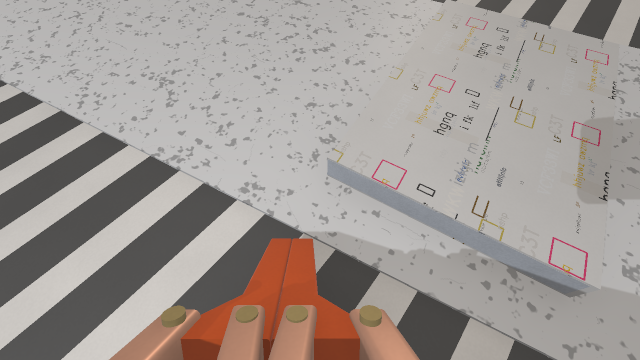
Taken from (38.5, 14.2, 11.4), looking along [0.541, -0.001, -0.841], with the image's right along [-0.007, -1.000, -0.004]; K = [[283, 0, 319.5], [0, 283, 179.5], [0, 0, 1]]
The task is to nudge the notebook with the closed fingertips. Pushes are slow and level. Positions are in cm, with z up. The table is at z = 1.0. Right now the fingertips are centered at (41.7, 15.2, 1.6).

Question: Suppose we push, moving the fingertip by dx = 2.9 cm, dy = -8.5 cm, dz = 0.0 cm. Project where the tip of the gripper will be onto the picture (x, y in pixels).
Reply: (504, 181)

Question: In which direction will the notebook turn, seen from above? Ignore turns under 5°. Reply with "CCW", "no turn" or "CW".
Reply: CCW

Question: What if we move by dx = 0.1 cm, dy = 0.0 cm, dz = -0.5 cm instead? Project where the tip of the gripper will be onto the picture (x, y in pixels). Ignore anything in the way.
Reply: (293, 254)

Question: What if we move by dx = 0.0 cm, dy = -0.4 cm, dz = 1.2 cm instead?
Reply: (301, 240)

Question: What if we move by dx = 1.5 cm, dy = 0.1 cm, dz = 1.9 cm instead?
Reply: (285, 190)
